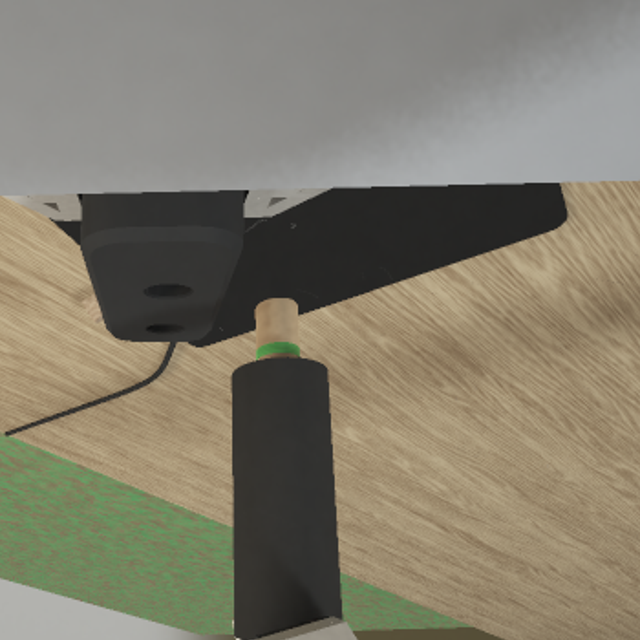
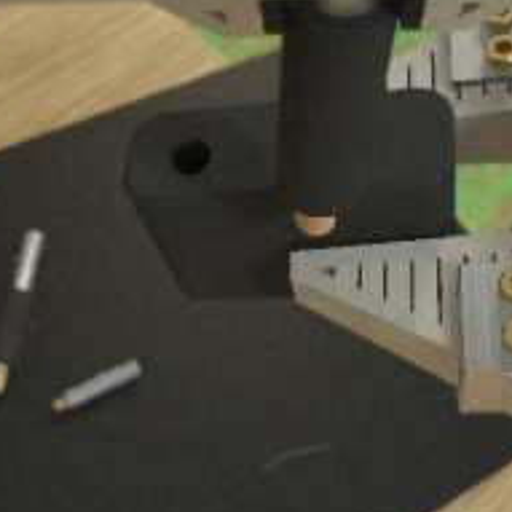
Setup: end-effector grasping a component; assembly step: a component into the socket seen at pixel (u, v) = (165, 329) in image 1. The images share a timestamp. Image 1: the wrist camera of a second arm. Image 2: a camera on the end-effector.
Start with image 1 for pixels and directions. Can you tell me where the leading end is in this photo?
(276, 306)

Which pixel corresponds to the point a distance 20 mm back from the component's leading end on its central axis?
(281, 452)

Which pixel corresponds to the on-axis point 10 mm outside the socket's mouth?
(164, 387)

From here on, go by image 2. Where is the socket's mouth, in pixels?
(190, 157)

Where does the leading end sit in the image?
(315, 220)

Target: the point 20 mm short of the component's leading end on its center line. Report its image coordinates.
(326, 129)

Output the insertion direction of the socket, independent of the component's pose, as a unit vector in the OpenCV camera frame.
[0.23, 0.41, 0.88]

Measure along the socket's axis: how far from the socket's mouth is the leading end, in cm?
0.19 cm

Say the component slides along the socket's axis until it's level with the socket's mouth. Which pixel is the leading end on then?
(317, 227)

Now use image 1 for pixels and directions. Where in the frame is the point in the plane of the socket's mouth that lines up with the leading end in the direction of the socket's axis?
(276, 293)

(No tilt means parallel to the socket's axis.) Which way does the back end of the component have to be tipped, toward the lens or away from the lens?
Away from the lens

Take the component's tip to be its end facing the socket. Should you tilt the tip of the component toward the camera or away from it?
toward

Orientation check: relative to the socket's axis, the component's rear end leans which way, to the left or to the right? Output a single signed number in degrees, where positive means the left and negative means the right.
-1

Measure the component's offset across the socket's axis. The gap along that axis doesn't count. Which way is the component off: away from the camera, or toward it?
toward

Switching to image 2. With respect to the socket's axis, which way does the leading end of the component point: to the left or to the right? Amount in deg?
Left, 11°

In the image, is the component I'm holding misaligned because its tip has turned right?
No
